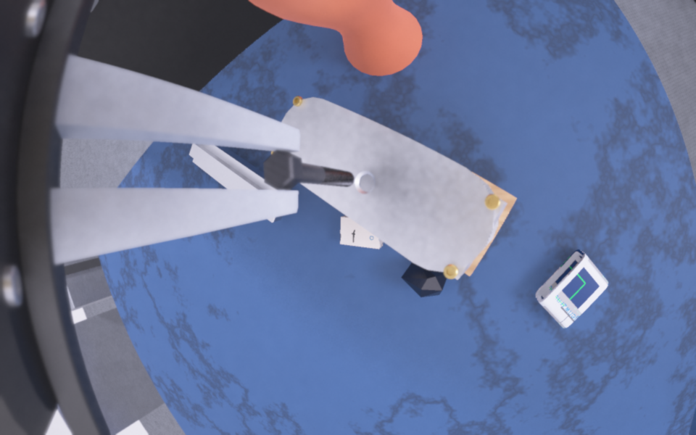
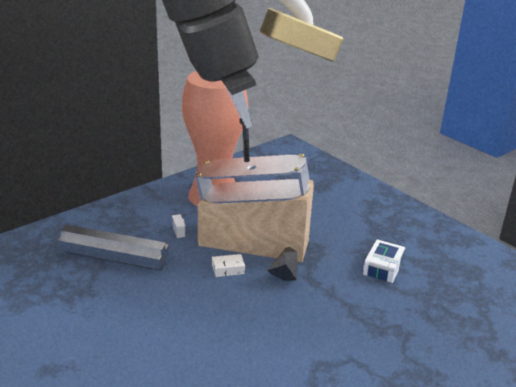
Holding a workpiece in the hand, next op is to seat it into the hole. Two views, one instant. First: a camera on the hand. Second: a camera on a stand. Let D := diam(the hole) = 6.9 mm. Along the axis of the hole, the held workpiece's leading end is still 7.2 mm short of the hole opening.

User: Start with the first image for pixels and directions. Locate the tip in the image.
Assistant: (347, 179)

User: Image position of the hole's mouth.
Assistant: (364, 182)

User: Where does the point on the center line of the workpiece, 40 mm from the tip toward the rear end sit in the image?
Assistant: (284, 170)

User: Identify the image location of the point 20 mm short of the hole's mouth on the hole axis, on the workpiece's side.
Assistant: (335, 178)

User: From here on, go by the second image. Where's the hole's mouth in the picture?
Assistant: (251, 167)

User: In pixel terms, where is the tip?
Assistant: (246, 161)

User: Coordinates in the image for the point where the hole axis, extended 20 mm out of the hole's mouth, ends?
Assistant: (248, 148)

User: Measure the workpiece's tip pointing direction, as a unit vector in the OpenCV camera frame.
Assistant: [0.03, 0.89, 0.45]

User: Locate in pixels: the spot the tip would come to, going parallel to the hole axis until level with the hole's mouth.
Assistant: (248, 168)

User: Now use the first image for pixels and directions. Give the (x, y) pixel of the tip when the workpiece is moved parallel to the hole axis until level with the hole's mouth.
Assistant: (357, 180)

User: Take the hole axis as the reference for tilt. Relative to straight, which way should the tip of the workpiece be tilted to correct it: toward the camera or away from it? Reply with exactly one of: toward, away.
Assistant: toward

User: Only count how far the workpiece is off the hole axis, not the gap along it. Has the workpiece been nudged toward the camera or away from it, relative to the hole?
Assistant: Away from it

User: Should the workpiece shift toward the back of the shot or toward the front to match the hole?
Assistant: Toward the front

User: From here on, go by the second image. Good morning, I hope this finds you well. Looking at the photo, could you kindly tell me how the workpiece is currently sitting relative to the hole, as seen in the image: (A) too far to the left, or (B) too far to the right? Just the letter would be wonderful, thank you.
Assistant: A

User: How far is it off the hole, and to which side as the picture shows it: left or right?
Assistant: 3.5 mm to the left
